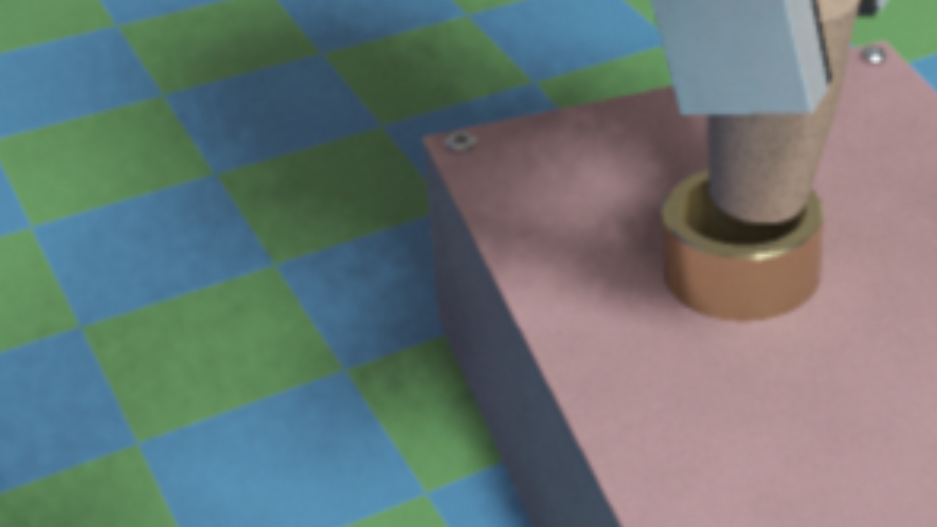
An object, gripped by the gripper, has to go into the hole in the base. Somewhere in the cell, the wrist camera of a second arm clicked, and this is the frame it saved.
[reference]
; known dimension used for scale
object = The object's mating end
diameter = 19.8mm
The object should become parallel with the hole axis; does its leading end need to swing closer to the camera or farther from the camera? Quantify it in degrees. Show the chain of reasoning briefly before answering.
If it were straight, the object would be seen about 55° from end-on
It's seen about 51° from end-on
Its top leans 55 - 51 = 4° closer to the camera, so its leading end points farther from the camera
Answer: closer, 4°

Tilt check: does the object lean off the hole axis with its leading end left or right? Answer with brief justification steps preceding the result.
Leading end at (758, 190)
10 mm back along its center line: (765, 138)
If it were straight, that would be at (760, 135)
The difference has a component of 5.7 px right
At about 6.67 px/mm, that's 5.7 / 6.67 = 0.9 mm
Its top leans asin(0.9 / 10) = 5° that way, so its leading end points left
Answer: left

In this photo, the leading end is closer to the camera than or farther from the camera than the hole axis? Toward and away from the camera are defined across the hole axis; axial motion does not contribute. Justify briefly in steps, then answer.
Leading end at (758, 190), hole at (743, 208)
Gap along the axis ≈ 10.8 mm
Pushed straight in, it lands at (757, 247)
Its miss has a component of 38.4 px closer to the camera
Scale that way ≈ 3.71 px/mm
Offset = 38.4 / 3.71 = 10.4 mm
Answer: closer

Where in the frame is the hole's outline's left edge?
(680, 207)

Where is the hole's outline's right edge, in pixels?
(806, 209)

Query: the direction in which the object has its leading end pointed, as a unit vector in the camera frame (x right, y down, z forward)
[-0.13, 0.81, 0.58]

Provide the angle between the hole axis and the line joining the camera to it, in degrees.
55°

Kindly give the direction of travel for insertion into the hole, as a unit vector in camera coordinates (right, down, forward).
[-0.04, 0.86, 0.51]

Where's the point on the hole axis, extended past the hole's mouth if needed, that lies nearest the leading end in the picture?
(744, 152)
